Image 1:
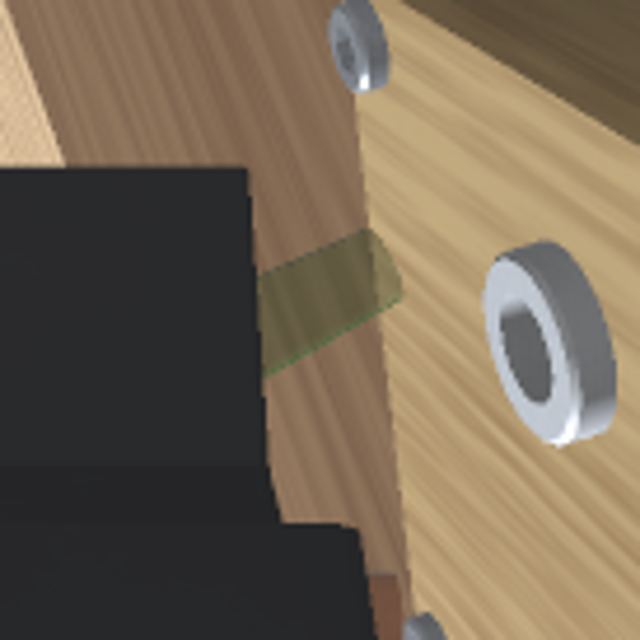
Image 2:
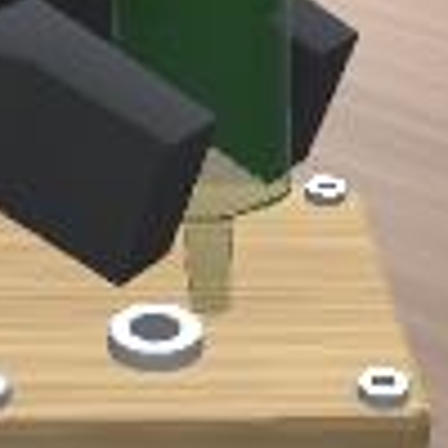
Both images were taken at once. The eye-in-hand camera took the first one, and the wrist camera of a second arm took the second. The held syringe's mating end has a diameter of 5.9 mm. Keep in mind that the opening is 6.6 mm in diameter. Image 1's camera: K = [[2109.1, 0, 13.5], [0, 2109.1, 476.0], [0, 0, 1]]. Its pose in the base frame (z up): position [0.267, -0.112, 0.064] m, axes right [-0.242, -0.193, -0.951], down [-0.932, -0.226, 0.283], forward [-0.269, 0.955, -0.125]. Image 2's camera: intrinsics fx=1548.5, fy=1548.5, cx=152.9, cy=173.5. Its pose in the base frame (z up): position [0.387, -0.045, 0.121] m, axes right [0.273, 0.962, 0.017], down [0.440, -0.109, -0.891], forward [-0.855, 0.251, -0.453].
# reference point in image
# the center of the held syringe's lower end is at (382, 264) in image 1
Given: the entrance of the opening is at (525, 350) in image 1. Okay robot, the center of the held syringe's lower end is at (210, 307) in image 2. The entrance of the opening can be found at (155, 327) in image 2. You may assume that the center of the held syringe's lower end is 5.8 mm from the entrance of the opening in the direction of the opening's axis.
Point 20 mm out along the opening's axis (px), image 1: (202, 447)
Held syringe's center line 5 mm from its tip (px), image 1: (308, 302)
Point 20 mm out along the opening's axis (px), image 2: (158, 181)
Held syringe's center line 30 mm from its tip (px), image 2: (201, 59)
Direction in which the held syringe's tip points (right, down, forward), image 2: [0.05, 0.95, 0.29]
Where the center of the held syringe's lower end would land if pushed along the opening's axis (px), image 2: (209, 348)
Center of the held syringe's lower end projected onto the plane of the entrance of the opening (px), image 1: (472, 238)
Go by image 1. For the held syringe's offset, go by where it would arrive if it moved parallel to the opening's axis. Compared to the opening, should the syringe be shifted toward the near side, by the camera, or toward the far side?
Toward the near side, 3.2 mm.
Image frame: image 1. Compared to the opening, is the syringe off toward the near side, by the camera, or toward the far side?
Toward the far side, 3.2 mm.
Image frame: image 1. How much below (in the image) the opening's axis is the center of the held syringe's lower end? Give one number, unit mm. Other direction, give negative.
-7.2
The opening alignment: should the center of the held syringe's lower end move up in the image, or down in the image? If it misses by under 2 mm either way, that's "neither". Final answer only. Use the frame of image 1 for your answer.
Down
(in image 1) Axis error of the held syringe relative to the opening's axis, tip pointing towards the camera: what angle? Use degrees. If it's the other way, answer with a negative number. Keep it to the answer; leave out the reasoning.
+2
